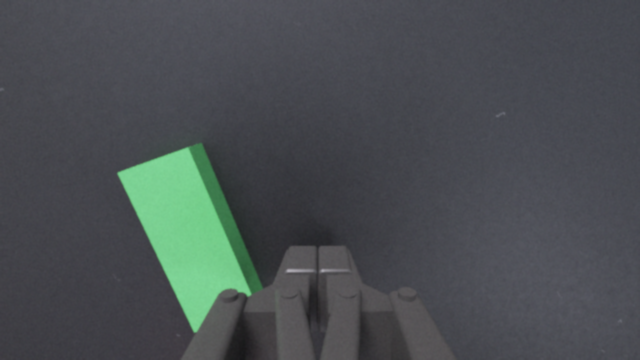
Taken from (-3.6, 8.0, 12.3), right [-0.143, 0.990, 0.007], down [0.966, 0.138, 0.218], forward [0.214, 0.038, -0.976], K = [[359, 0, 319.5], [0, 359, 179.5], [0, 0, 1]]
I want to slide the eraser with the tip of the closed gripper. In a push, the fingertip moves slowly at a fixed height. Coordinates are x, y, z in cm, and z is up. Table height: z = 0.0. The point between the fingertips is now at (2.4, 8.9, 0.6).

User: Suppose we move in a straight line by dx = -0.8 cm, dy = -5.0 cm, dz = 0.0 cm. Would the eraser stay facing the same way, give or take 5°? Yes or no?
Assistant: No
